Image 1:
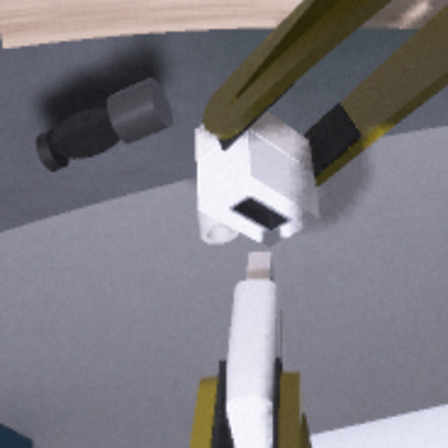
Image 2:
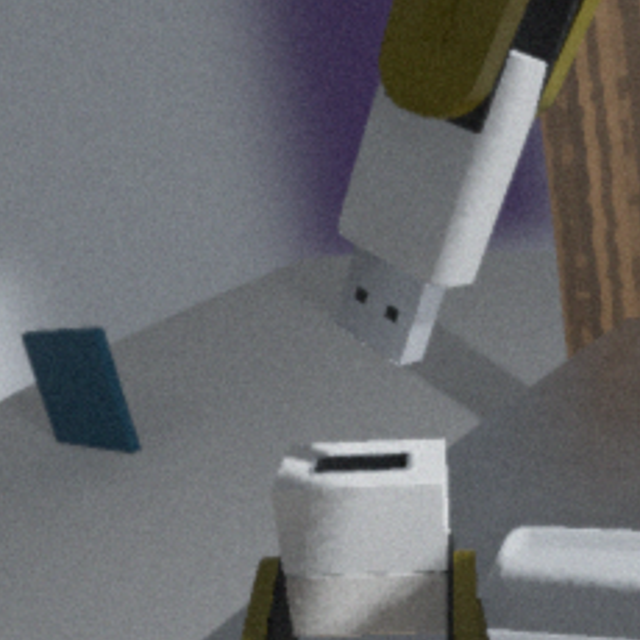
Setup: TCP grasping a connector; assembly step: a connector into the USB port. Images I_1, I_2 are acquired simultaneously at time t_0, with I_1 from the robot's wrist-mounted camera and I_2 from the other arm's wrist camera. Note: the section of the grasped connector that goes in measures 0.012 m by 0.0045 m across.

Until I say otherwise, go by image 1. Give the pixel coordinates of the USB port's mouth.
x=260, y=214

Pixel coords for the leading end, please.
x=262, y=274

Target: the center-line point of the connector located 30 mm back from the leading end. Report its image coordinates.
x=256, y=386

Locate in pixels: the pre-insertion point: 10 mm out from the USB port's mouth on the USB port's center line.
x=264, y=252

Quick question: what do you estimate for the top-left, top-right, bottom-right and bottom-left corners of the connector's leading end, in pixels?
x=248, y=251, x=271, y=250, x=276, y=296, x=254, y=297

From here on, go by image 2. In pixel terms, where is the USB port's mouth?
x=361, y=463

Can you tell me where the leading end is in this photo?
x=376, y=341

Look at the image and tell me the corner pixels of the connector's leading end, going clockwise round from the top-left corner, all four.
x=332, y=324, x=355, y=318, x=422, y=360, x=399, y=367

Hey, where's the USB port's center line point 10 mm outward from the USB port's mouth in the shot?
x=355, y=394

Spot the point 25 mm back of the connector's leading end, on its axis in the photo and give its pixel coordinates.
x=434, y=157

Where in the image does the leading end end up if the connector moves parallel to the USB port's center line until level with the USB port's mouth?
x=385, y=467

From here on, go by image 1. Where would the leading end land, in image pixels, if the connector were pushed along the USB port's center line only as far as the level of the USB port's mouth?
x=256, y=204

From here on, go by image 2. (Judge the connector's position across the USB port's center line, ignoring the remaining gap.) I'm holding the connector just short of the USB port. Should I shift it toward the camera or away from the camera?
I should shift it away from the camera.

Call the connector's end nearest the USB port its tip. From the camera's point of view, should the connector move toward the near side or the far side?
Toward the far side.

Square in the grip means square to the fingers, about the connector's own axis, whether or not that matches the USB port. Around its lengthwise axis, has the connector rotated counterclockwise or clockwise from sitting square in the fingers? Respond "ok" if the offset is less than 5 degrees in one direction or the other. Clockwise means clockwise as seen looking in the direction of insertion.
ok

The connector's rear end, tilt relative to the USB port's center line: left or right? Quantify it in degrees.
Right, 18.2 degrees

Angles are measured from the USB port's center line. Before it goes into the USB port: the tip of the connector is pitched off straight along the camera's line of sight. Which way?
Away from the lens

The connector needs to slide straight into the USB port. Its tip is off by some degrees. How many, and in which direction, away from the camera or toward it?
10.5 degrees, away from the camera.

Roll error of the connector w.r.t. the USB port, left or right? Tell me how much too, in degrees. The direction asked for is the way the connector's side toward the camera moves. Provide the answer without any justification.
Left, 36.8 degrees

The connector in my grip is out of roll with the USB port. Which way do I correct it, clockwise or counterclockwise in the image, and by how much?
Counterclockwise, by 36.8°.

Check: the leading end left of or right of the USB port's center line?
Right

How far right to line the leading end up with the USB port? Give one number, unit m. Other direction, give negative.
-0.003

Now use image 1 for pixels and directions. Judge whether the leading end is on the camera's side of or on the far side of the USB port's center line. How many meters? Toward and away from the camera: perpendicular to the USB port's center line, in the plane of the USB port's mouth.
Camera's side, 0.004 m

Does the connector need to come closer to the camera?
No.

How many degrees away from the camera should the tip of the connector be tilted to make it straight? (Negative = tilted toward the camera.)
-20.1°
